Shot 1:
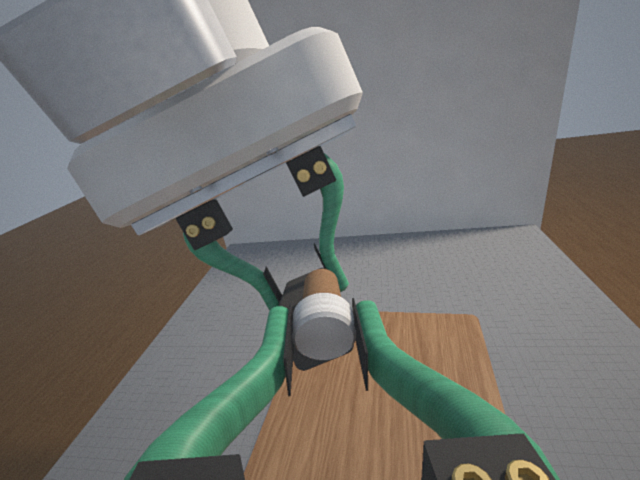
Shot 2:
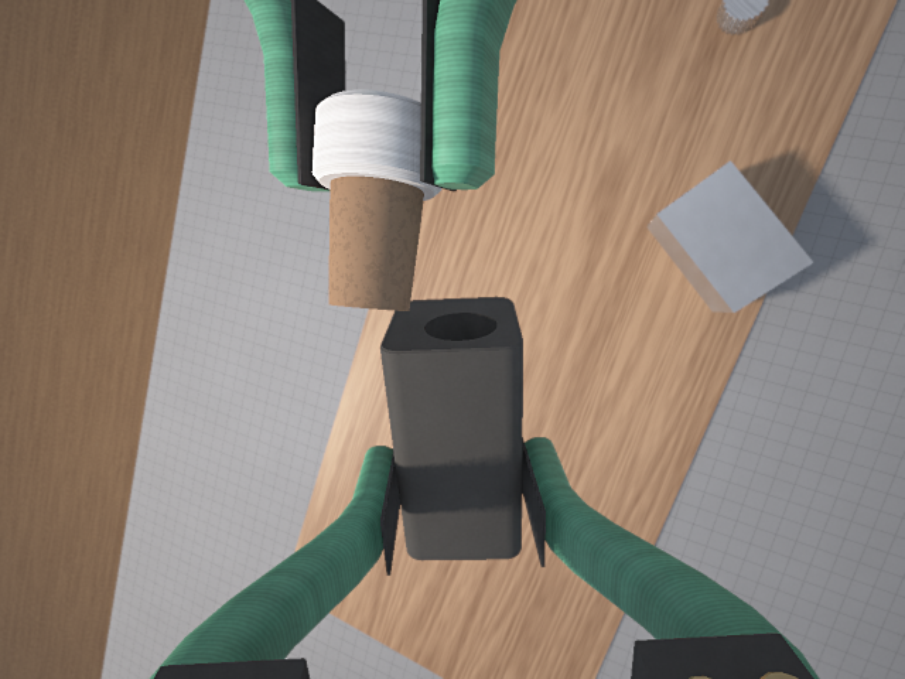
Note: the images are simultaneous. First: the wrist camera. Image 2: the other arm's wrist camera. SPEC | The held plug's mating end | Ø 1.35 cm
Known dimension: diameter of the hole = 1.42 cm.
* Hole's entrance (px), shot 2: (460, 325)
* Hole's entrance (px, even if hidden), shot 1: (307, 327)

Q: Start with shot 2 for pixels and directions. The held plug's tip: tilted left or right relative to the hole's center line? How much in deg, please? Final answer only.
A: 10° left
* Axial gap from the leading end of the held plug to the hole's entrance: 10.7 mm
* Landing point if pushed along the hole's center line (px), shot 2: (378, 370)
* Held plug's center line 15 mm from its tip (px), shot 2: (376, 207)
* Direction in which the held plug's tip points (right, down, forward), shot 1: [-0.03, -0.47, 0.88]
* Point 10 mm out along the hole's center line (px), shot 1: (307, 337)
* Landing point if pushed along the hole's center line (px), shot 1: (320, 276)
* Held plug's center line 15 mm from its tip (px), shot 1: (322, 309)
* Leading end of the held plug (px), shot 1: (321, 282)
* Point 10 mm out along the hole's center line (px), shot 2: (458, 275)

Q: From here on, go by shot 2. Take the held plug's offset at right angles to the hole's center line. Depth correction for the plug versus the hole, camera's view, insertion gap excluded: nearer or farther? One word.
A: farther

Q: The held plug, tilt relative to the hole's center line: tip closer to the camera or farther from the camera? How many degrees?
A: 19° closer

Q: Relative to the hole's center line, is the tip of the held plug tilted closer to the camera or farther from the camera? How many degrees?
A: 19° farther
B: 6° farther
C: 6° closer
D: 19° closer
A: D
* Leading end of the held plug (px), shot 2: (369, 307)
